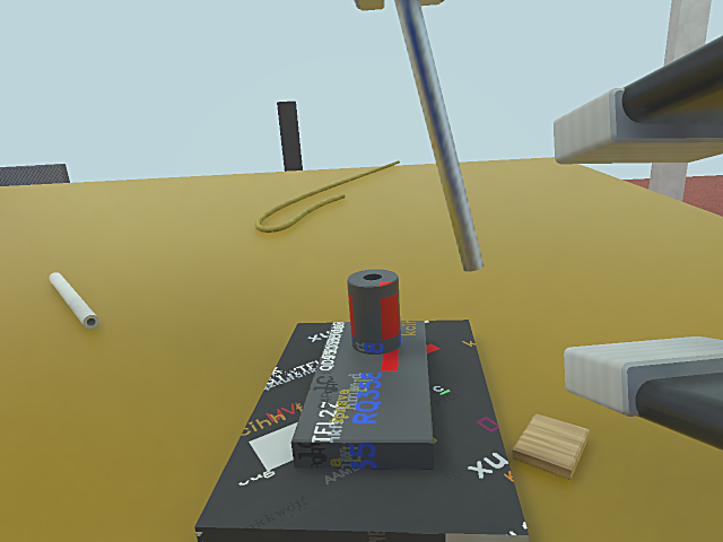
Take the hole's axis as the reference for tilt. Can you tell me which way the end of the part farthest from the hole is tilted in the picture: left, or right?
Left

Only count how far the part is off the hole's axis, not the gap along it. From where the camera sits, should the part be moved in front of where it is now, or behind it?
behind

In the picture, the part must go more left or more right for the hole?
More left

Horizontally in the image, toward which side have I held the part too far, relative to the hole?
The right.

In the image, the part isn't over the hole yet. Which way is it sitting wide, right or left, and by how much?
Right, 33.7 mm
